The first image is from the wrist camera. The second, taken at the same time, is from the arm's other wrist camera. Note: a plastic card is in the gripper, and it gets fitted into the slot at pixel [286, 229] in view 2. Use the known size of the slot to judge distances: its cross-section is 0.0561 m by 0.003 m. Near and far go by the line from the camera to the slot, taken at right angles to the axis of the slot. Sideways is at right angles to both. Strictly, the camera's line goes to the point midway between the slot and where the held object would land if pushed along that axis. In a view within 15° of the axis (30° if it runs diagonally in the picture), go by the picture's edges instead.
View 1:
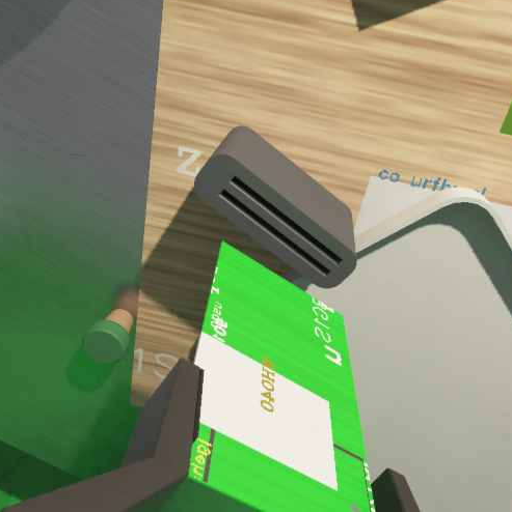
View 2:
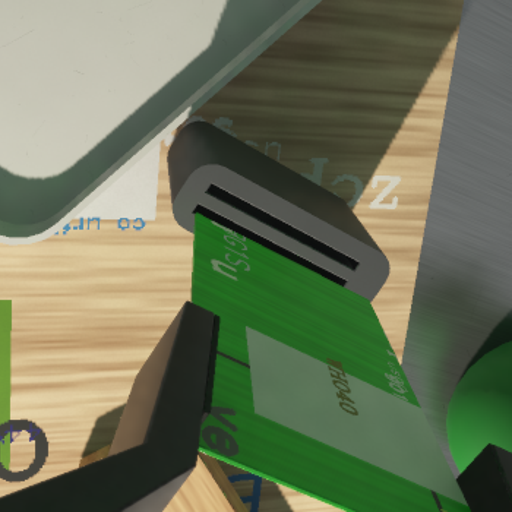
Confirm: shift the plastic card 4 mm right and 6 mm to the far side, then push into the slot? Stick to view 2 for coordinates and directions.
Not yet. Swing the plastic card's tail end 4° right and 5° to the far side, pivoting on its tip. Roll it 2° clockwise, as seen from its tail end. Then make that move, and push it straight in.
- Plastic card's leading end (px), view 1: (284, 280)
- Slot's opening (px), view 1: (276, 234)
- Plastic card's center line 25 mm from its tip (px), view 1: (284, 325)
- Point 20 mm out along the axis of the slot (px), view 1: (270, 257)
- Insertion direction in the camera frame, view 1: [0.13, -0.43, 0.89]
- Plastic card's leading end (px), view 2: (284, 258)
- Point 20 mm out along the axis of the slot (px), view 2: (300, 259)
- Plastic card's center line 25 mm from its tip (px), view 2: (297, 304)
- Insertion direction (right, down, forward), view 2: [-0.23, -0.27, 0.94]
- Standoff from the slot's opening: 27 mm
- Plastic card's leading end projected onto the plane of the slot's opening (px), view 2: (267, 217)
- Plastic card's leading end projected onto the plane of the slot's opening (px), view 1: (289, 245)
